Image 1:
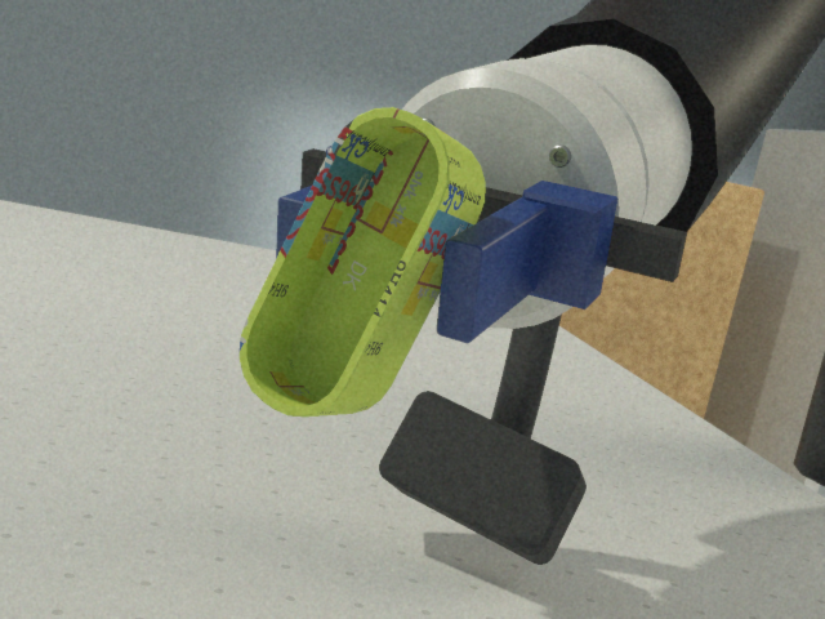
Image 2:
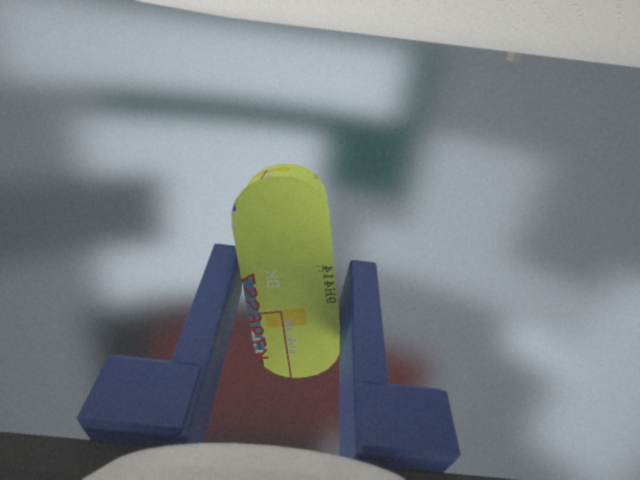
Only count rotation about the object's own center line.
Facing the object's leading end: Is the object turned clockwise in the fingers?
Yes

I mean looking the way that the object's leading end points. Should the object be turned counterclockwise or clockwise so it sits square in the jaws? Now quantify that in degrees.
Clockwise, 13°

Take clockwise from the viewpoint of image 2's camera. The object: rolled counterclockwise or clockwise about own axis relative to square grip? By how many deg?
Counterclockwise, 13°

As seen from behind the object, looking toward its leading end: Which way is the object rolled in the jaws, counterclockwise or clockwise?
Counterclockwise
